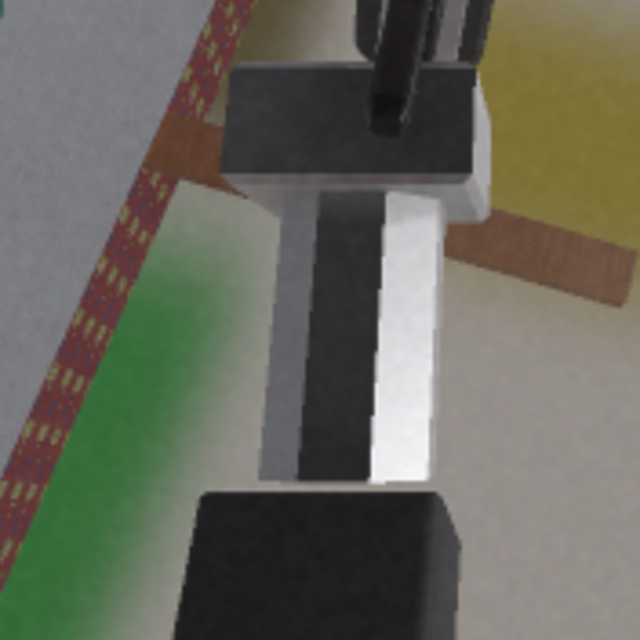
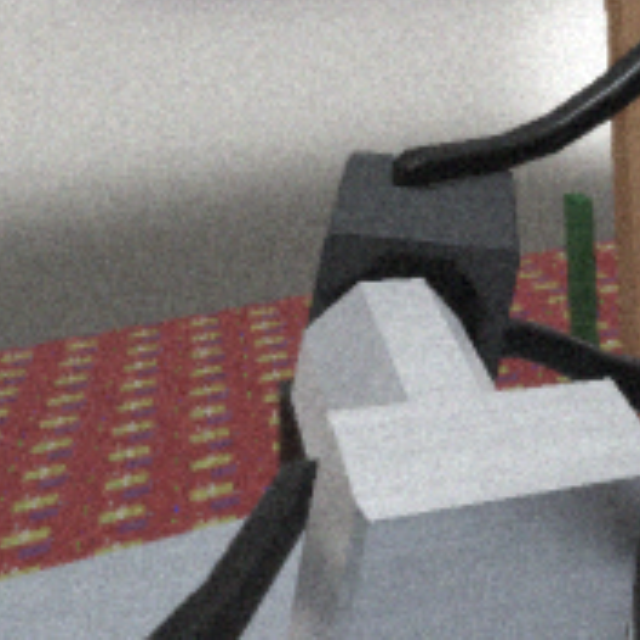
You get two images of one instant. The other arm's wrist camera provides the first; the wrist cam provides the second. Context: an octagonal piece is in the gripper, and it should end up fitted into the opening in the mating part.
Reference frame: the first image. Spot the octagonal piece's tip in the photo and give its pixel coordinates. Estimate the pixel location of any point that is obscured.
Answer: (349, 478)
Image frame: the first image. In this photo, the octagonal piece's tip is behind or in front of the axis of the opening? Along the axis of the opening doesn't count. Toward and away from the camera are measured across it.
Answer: behind
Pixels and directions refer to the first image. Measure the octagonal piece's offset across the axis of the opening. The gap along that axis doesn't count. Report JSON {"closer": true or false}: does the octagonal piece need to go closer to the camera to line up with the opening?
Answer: {"closer": true}
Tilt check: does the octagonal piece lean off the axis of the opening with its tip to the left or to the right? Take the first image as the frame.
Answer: right
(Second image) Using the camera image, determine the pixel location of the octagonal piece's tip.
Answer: (377, 356)
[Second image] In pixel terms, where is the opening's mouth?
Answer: (407, 334)
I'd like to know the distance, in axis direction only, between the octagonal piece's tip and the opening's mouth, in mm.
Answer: 5
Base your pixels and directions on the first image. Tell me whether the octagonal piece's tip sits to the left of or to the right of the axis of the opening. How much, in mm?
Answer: 0 mm
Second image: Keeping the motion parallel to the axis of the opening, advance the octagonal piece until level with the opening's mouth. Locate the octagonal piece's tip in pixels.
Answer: (380, 334)
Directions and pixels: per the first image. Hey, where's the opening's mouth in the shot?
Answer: (340, 519)
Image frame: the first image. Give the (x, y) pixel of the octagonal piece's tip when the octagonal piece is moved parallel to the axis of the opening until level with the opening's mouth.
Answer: (343, 526)
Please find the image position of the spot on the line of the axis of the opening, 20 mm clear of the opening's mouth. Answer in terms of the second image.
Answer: (396, 433)
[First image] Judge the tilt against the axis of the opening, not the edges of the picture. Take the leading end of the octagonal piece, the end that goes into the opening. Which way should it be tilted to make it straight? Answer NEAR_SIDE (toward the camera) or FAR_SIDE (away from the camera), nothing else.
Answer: NEAR_SIDE
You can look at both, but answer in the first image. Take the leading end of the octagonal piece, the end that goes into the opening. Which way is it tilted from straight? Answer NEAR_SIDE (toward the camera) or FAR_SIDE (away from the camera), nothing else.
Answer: FAR_SIDE
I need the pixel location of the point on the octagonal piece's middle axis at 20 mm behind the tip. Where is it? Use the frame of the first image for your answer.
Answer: (360, 294)
